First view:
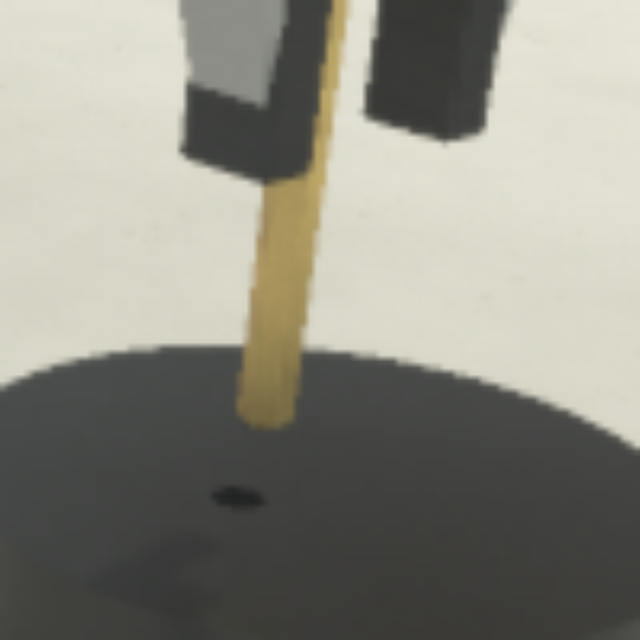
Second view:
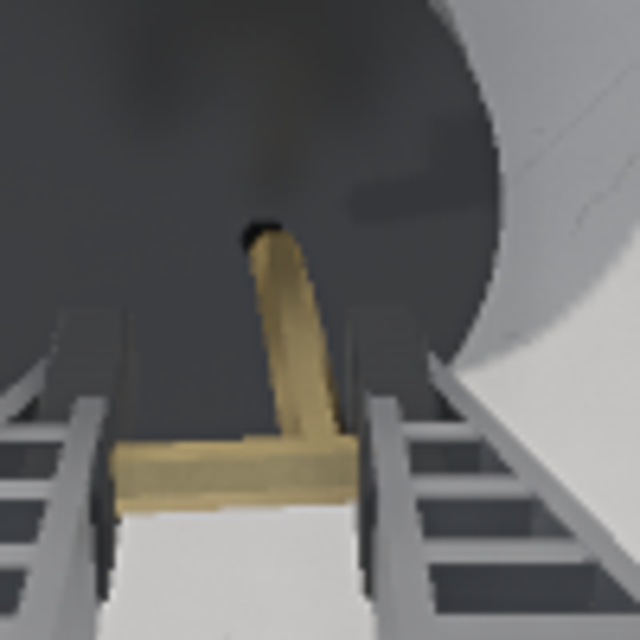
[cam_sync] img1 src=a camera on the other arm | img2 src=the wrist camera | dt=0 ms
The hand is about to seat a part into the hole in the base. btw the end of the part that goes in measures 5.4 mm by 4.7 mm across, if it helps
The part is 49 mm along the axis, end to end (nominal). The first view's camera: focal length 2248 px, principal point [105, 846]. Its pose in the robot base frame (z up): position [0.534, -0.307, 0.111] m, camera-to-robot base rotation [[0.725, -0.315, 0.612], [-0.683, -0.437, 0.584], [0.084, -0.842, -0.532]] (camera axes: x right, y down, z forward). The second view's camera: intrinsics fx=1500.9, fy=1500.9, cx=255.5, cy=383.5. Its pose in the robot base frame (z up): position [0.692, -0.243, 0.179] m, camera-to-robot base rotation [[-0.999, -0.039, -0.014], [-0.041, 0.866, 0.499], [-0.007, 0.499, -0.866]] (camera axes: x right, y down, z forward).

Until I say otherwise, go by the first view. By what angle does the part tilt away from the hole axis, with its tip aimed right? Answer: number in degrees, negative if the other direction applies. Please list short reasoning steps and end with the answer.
Tip at [264, 418]
20 mm back along its center line: [290, 215]
If it were straight, that would be at [291, 208]
The difference has a component of 0.4 px left
At about 11.18 px/mm, that's 0.4 / 11.18 = 0.0 mm
Its back end leans asin(0.0 / 20) = 0° that way
=> 0
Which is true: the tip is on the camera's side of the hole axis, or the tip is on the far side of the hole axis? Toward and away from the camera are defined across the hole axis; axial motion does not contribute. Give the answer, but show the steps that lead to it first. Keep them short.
The first view: tip at [264, 418], hole at [237, 497]
The second view: tip at [276, 251], hole at [263, 240]
Let g be the gap along the axis, d the offset away from the first view's camera, and s the offset to the right in the first view
s ≈ 1.6 mm
In the first view it looks 7.7 mm out along the axis: 0.92 g + 0.39 d = 7.7
In the second view it looks 1.3 mm across the axis (right is positive): -0.78 d - 0.62 s = 1.3
Solving: g = 9.6 mm, d = -2.9 mm
=> camera's side
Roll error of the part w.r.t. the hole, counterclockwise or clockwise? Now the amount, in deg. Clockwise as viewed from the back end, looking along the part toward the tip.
Can't tell exactly from this view: probably between 17° clockwise and 16° counterclockwise. I'd look again from closer, or from another side.
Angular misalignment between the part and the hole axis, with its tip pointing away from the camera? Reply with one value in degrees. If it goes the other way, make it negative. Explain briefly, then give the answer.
Tip at [264, 418]
20 mm back along its center line: [290, 215]
If it were straight, that would be at [291, 208]
The difference has a component of 6.0 px towards the camera
At about 3.21 px/mm, that's 6.0 / 3.21 = 1.9 mm
Its back end leans asin(1.9 / 20) = 5° that way, so its tip points away from the camera
=> 5
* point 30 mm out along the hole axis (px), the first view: [275, 192]
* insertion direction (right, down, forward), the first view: [-0.08, 0.84, 0.53]
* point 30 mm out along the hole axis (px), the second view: [263, 371]
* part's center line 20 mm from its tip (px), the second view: [292, 330]
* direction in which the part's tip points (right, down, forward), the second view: [-0.07, -0.45, 0.89]
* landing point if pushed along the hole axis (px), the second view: [275, 215]
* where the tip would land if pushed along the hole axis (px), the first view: [252, 511]
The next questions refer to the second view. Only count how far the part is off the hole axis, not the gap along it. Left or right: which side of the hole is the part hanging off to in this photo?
right
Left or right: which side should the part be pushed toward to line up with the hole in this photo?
left
